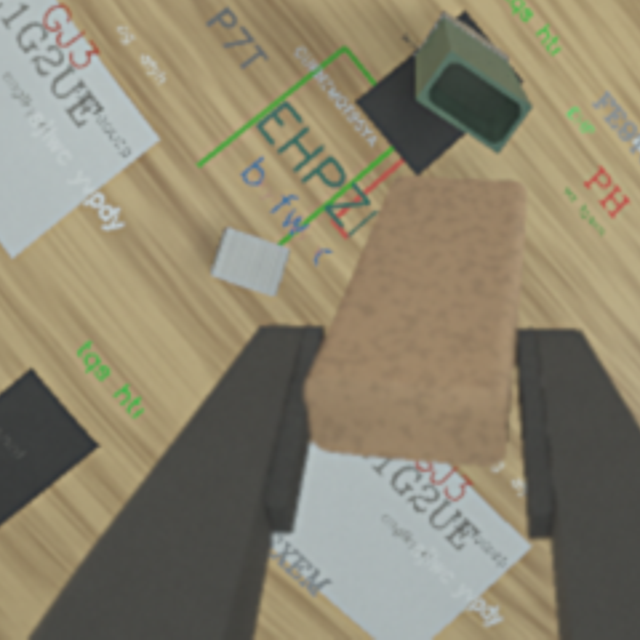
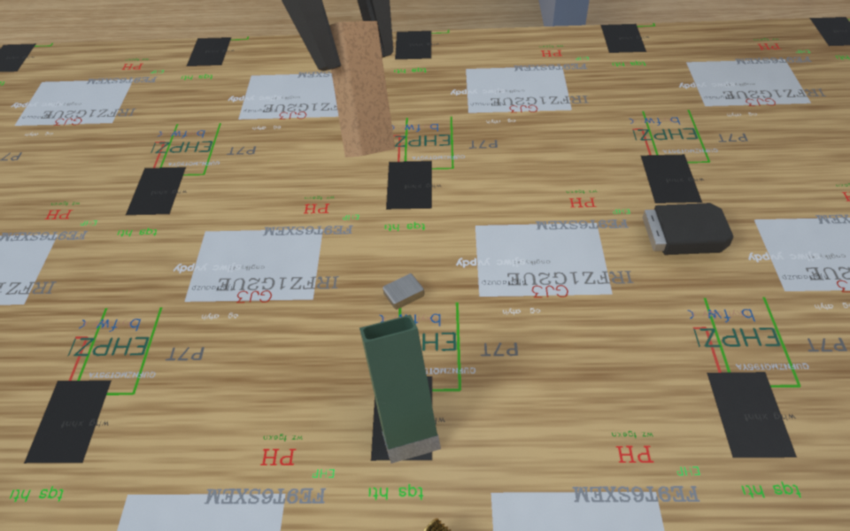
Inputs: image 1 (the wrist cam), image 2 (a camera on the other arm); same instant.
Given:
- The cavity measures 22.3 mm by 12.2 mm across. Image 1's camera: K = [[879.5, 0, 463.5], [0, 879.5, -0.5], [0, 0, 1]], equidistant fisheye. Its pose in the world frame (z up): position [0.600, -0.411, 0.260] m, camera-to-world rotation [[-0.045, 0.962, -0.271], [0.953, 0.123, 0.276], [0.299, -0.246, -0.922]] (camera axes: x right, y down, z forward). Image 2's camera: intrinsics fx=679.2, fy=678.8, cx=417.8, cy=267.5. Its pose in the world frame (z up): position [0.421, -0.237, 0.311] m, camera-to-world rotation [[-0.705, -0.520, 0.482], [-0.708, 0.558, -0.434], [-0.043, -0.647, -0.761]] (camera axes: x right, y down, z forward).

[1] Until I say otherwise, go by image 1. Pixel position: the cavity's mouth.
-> (475, 103)
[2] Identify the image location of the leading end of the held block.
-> (458, 210)
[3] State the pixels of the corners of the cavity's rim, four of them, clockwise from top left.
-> (452, 57), (526, 108), (497, 147), (423, 97)
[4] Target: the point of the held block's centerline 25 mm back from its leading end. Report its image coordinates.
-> (437, 295)
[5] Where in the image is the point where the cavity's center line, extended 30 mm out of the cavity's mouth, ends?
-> (484, 136)
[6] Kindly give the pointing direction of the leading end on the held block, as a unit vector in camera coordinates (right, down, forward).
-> [0.10, -0.22, 0.97]
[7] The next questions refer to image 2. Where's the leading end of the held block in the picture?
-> (370, 153)
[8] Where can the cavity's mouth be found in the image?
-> (388, 328)
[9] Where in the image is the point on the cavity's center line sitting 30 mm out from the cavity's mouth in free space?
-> (376, 269)
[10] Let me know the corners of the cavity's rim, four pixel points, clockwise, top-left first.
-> (362, 328), (408, 316), (414, 328), (366, 340)
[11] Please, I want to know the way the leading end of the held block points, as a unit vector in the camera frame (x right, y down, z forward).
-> [0.14, 0.96, 0.24]
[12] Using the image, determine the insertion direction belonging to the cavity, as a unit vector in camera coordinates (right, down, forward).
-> [0.16, 0.90, 0.41]
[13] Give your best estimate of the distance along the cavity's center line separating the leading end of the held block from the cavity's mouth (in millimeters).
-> 80
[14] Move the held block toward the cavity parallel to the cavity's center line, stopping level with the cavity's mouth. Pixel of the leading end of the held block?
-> (403, 321)
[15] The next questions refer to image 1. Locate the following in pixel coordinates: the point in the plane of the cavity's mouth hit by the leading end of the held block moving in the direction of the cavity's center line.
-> (442, 94)
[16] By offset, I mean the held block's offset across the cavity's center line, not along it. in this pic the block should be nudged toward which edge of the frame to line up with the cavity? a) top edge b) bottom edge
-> b
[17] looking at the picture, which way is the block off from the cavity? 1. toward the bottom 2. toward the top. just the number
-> 2
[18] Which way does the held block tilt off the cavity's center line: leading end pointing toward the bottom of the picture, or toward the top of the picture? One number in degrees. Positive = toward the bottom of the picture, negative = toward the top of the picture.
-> -6
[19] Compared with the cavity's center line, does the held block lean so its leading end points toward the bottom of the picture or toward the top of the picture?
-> up
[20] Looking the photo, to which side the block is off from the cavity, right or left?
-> Left
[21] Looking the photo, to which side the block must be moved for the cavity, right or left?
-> Right
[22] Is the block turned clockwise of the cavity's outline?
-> No.
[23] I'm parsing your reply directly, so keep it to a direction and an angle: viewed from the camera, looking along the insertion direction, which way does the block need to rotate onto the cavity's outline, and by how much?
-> clockwise 35°
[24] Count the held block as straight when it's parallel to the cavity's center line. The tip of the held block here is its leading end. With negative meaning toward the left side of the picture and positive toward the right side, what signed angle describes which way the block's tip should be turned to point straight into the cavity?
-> -9°
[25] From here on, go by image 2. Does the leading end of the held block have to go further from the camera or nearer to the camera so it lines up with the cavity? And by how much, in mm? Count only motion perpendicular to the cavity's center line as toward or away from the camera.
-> 4 mm nearer
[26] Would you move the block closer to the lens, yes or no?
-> Yes
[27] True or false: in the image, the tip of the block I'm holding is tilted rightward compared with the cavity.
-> False
